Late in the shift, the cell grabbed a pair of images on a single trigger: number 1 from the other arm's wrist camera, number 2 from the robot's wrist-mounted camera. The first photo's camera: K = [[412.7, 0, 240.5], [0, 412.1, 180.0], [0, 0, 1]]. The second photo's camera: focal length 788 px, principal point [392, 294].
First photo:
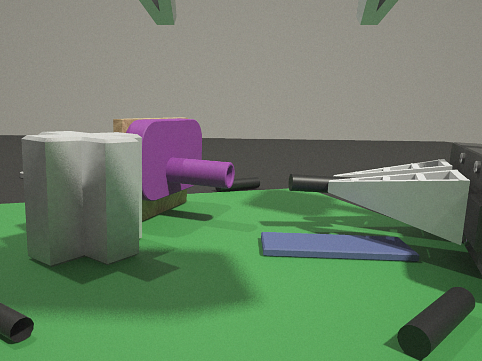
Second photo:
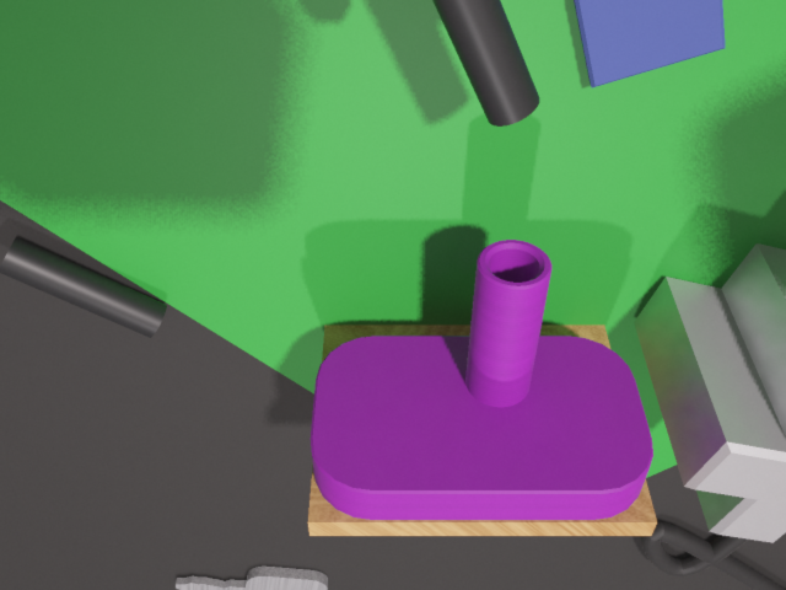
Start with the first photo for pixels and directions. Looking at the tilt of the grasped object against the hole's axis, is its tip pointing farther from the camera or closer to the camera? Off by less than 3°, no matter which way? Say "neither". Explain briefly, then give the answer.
If it were straight, the grasped object would be seen about 78° from end-on
It's seen about 104° from end-on
Its tail end leans 104 - 78 = 26° farther from the camera, so its tip points closer to the camera
Answer: Closer

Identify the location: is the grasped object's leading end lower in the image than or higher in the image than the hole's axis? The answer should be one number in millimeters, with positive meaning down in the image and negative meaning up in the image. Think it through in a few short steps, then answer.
Tip at [290, 182], hole at [230, 175]
Gap along the axis ≈ 28.8 mm
Pushed straight in, it lands at [232, 176]
Its miss has a component of 0.8 px down in the image
Scale that way ≈ 2.07 px/mm
Offset = 0.8 / 2.07 = 0.4 mm
Answer: +0.4

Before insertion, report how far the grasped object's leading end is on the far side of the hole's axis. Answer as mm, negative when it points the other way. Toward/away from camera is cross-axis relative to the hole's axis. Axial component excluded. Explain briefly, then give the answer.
The first photo: tip at [290, 182], hole at [230, 175]
The second photo: tip at [513, 108], hole at [514, 262]
Let g be the gap along the axis, d the offset away from the first photo's camera, and s the offset downward in the first photo
s ≈ 0.4 mm
In the first photo it looks 28.1 mm out along the axis: 0.94 g + 0.35 d = 28.1
In the second photo it looks -3.3 mm across the axis (right is positive): -1.0 d - 0.03 s = -3.3
Solving: g = 28.7 mm, d = 3.3 mm
Answer: +3.3
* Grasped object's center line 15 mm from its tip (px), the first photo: [321, 184]
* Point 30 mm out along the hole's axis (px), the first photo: [291, 181]
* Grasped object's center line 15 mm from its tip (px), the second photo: [473, 17]
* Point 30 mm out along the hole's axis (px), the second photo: [537, 104]
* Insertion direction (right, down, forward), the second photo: [0.00, 0.72, 0.69]
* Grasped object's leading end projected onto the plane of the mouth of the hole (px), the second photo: [495, 258]
